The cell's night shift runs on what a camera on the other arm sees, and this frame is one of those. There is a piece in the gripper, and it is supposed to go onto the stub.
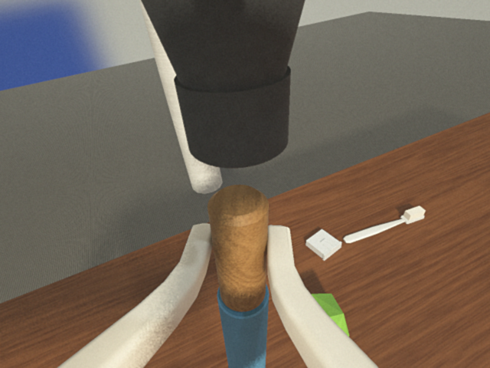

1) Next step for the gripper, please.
Swing the piece's tail end 2 degrees right, pivoting on its leading end. Move the piece 0.9 mm left and 4.9 mm to the far side. Then slide it straight on.
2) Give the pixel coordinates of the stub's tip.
(237, 199)
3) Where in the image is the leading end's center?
(238, 141)
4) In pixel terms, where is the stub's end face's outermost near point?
(238, 215)
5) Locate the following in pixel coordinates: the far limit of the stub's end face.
(237, 184)
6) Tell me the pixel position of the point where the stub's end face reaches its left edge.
(213, 200)
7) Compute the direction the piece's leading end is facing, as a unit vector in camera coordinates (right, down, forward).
[0.07, 0.78, 0.62]
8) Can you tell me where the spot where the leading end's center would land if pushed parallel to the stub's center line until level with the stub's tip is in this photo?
(241, 210)
